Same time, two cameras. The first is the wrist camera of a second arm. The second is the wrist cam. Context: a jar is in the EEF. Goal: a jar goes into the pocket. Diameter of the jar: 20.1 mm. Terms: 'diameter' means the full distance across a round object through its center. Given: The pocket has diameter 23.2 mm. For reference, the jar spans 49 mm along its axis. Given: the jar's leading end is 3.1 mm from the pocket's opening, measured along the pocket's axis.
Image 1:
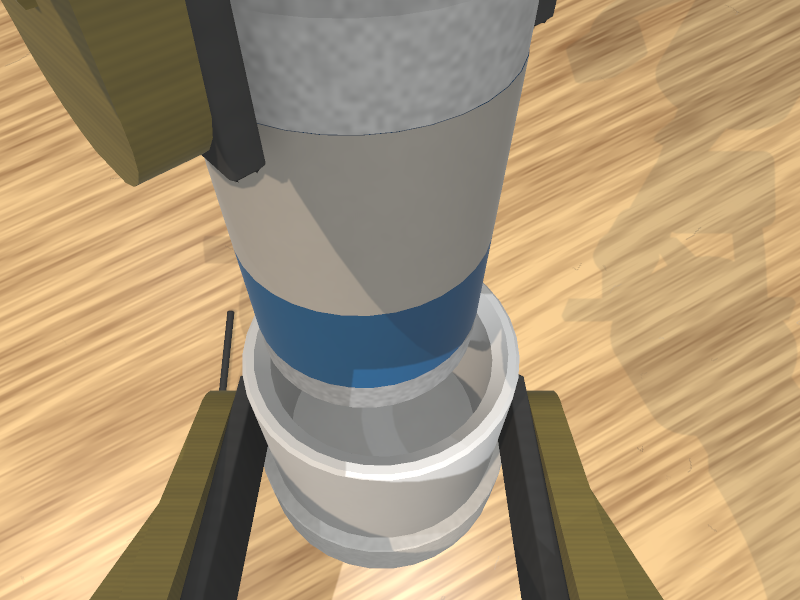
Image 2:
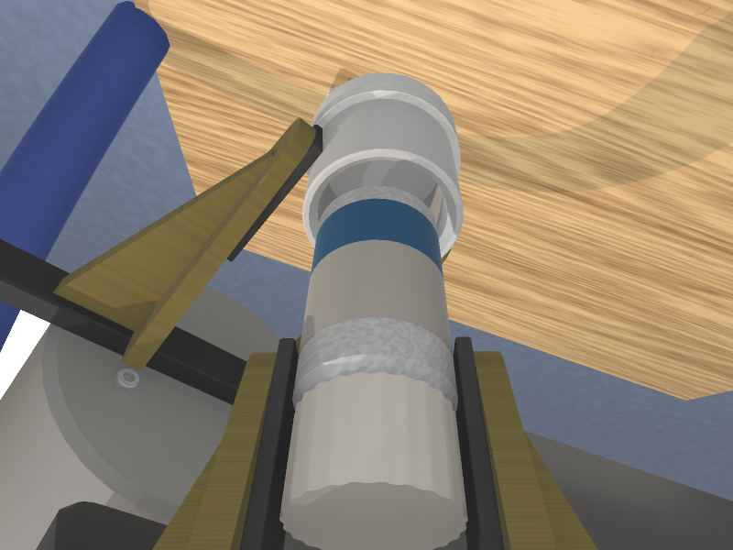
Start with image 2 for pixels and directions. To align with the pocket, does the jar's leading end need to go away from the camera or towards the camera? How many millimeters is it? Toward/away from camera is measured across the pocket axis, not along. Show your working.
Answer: Image 2: leading end at (377, 229), pocket at (382, 222)
Image 1: leading end at (369, 325), pocket at (381, 343)
Let g be the gap along the axis, d the offset away from image 2's camera, and s the offset to the right in image 2
s ≈ -0.8 mm
In image 2 it looks 1.2 mm out along the axis: 0.61 g + 0.8 d + 0.01 s = 1.2
In image 1 it looks 1.8 mm out along the axis: 0.55 g - 0.65 d + 0.52 s = 1.8
Solving: g = 3.1 mm, d = -0.8 mm
Answer: Away, 0.8 mm
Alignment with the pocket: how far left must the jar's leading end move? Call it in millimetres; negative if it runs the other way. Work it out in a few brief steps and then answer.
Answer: Leading end at (377, 229), pocket at (382, 222)
Gap along the axis ≈ 3.1 mm
Pushed straight in, it lands at (377, 218)
Its miss has a component of 4.8 px left
Scale that way ≈ 5.68 px/mm
Offset = 4.8 / 5.68 = 0.8 mm
Answer: -0.8
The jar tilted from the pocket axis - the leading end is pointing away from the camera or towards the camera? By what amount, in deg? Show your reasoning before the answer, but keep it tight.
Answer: Leading end at (377, 229)
30 mm back along its center line: (375, 373)
If it were straight, that would be at (375, 373)
The difference has a component of 0.2 px towards the camera
At about 4.65 px/mm, that's 0.2 / 4.65 = 0.0 mm
Its tail end leans asin(0.0 / 30) = 0° that way
Answer: 0 degrees
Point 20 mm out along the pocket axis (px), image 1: (378, 196)
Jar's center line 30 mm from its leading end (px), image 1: (352, 18)
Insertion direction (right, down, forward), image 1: [-0.01, 0.61, 0.79]
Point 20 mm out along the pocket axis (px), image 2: (382, 304)
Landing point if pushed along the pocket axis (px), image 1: (369, 342)
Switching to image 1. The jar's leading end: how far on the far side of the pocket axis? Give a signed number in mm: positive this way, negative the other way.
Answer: 0.2
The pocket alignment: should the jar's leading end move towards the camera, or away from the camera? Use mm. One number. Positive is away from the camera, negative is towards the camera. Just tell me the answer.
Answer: -0.2
